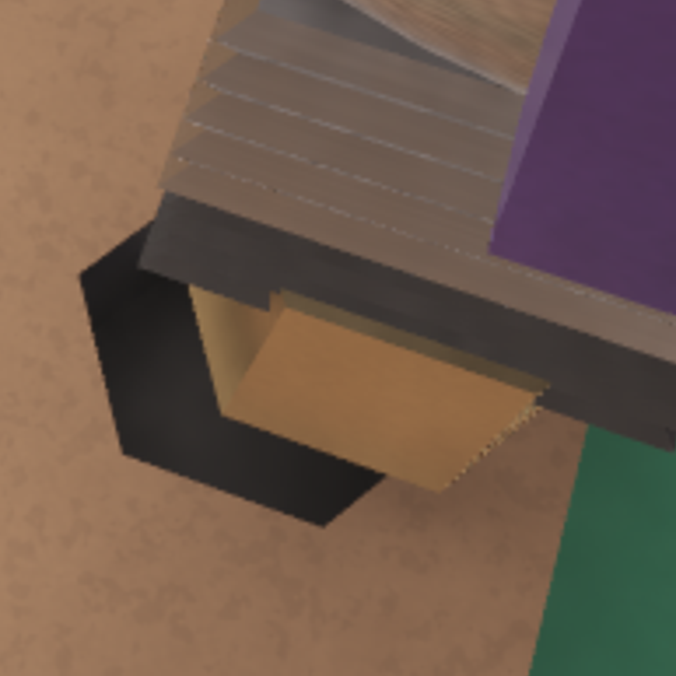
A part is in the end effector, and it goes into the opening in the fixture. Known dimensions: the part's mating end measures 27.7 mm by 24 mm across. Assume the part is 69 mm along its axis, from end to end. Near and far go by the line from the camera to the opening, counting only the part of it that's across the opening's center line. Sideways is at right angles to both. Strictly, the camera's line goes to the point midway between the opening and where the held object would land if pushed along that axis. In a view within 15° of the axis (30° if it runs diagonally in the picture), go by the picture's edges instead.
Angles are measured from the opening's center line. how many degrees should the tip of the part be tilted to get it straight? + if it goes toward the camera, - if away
+2°
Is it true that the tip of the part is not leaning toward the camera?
Yes
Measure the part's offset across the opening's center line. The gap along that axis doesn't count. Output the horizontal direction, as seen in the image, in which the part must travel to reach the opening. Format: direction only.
left
